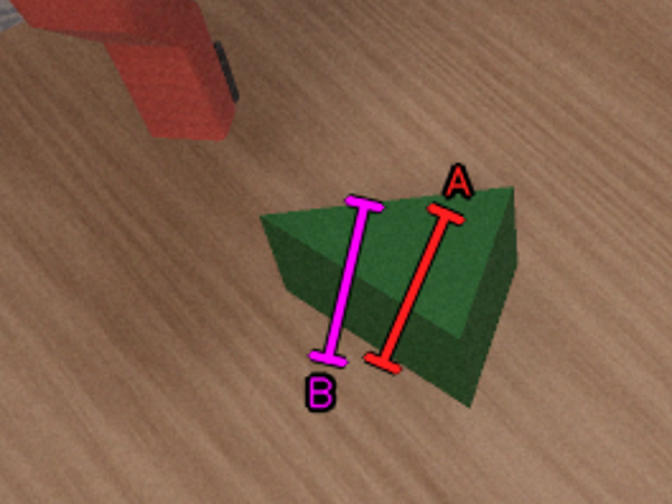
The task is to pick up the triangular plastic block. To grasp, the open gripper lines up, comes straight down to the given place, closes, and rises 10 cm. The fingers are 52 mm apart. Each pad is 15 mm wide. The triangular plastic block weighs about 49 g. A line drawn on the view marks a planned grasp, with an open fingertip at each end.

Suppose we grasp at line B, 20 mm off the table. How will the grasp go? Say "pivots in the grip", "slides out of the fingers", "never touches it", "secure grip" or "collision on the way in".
secure grip
